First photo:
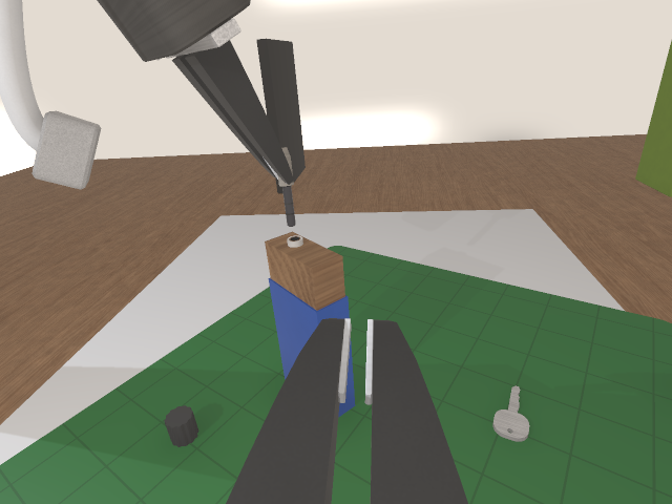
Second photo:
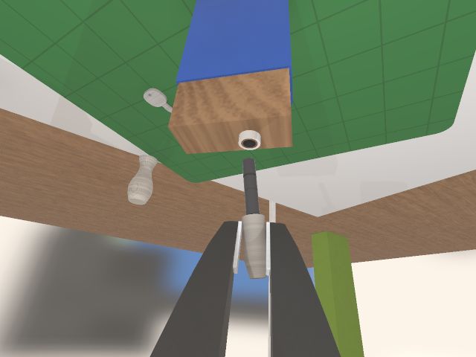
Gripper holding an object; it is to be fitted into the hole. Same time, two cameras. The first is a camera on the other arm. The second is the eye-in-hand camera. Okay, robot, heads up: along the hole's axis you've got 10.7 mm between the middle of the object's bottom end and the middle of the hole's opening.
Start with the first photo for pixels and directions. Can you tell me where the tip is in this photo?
(291, 225)
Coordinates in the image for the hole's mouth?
(294, 238)
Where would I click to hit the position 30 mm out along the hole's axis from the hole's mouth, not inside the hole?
(290, 200)
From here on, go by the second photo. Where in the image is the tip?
(248, 159)
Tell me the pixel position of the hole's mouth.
(249, 143)
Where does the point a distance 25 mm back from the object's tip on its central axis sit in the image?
(252, 206)
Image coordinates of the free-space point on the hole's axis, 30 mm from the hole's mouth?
(246, 195)
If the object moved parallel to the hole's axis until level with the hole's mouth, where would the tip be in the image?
(249, 142)
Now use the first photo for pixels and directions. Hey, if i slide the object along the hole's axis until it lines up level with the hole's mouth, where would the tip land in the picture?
(293, 239)
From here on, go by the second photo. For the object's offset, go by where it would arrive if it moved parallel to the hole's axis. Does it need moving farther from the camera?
Yes.
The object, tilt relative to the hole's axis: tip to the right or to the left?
Left
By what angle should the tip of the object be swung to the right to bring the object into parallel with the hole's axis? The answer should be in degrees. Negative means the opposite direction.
+6.7
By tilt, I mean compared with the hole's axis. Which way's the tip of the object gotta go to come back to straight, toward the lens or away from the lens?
Away
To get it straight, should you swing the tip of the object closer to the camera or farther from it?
farther
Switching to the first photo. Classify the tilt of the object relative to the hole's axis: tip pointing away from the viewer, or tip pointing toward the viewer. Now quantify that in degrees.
7.1° toward
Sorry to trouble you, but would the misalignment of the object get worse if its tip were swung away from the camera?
No
